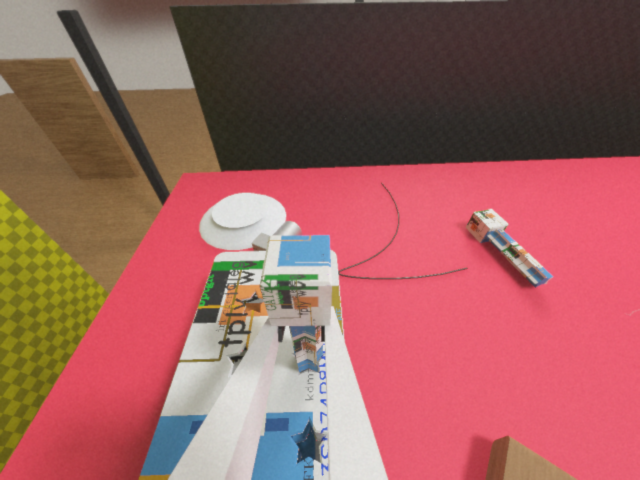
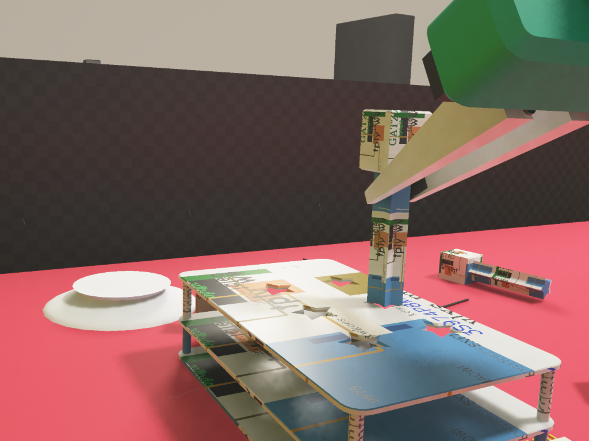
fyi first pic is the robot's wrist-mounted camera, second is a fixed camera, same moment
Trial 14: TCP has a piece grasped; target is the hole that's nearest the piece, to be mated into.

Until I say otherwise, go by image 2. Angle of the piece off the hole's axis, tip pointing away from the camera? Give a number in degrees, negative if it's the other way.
0.0
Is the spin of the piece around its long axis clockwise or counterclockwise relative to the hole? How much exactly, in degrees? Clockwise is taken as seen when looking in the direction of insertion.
1.0 degrees clockwise
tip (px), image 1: (308, 359)
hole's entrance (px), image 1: (309, 359)
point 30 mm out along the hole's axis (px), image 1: (306, 337)
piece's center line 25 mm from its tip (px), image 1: (306, 342)
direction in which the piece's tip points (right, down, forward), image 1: [0.01, 0.71, 0.71]
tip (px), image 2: (384, 302)
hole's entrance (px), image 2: (384, 302)
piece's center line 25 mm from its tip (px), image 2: (387, 254)
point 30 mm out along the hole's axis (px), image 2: (388, 244)
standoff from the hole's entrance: 0 mm
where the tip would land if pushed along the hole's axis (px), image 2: (384, 302)
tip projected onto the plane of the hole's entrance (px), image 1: (308, 359)
